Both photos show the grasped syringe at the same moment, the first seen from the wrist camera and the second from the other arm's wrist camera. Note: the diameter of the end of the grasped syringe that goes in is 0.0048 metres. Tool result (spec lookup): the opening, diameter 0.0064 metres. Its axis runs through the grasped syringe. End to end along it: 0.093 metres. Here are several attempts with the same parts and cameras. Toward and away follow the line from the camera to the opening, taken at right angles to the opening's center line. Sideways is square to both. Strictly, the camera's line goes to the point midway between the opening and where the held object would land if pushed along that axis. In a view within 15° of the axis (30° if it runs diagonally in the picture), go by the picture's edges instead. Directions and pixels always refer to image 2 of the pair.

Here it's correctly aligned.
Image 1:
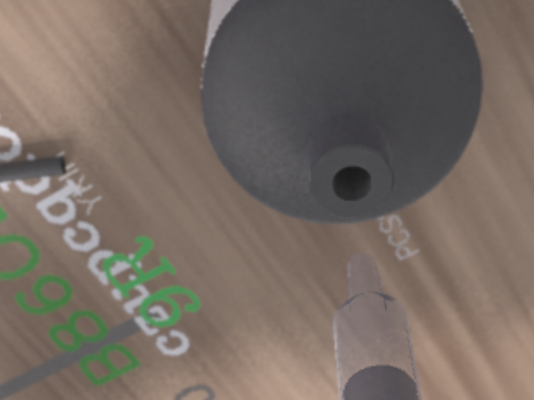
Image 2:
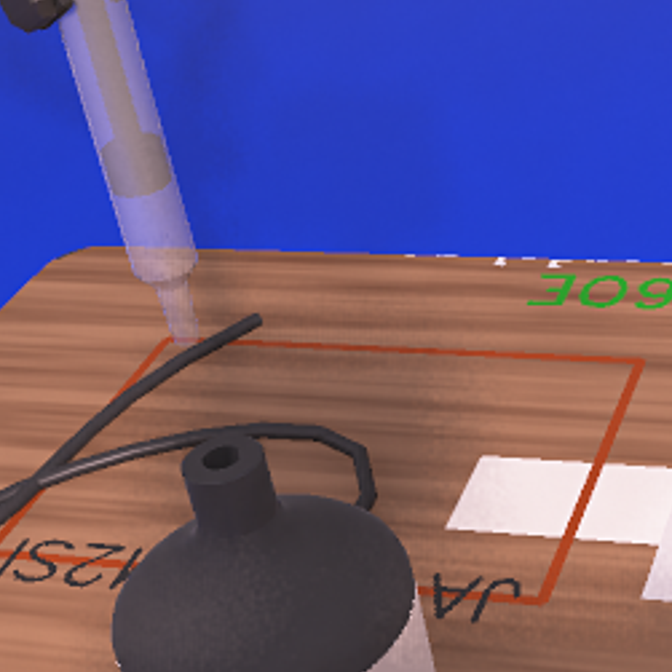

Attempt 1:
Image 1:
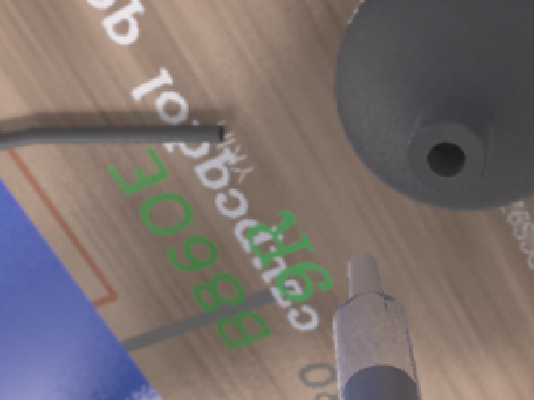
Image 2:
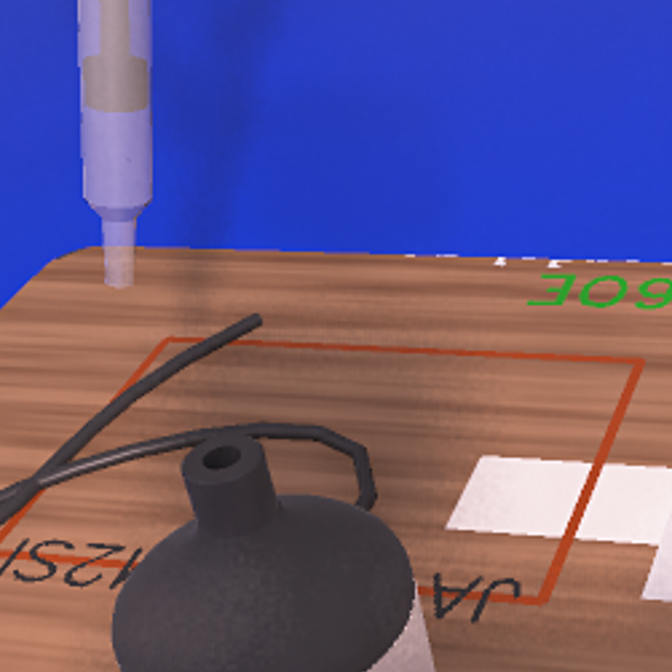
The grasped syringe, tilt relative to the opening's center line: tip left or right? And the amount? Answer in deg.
14 degrees left

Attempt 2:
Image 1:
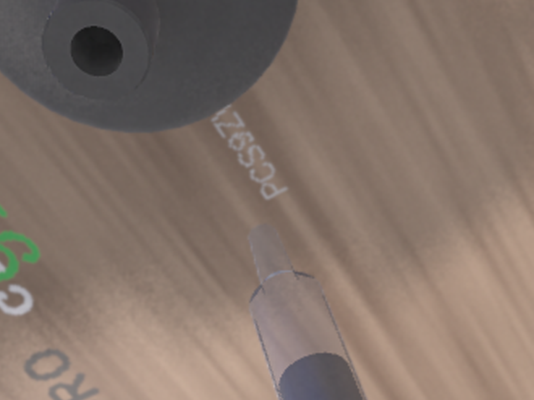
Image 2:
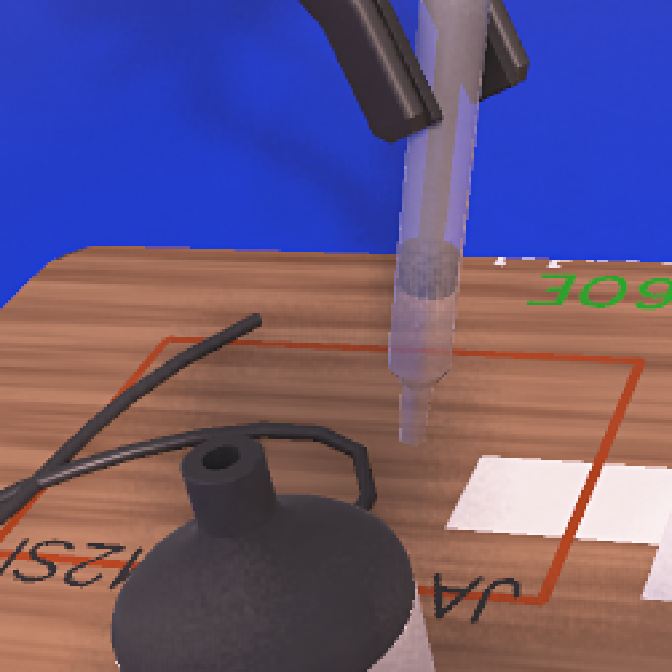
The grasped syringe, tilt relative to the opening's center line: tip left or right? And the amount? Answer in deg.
15 degrees left
